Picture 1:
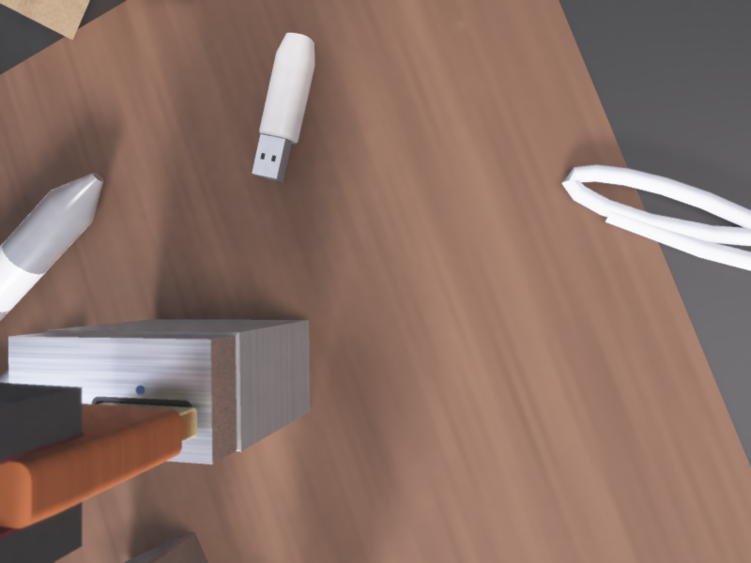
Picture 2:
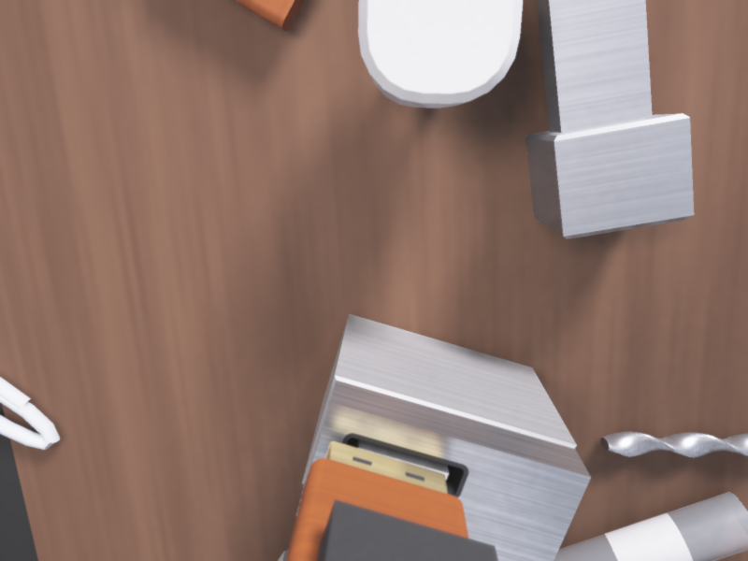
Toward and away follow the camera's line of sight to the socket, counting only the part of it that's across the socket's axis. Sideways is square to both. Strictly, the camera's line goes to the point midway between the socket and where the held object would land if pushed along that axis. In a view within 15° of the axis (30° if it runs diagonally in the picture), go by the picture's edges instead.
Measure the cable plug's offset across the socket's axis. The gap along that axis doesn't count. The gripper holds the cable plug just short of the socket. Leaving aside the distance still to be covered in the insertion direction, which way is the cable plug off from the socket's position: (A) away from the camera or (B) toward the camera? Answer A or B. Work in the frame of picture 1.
B
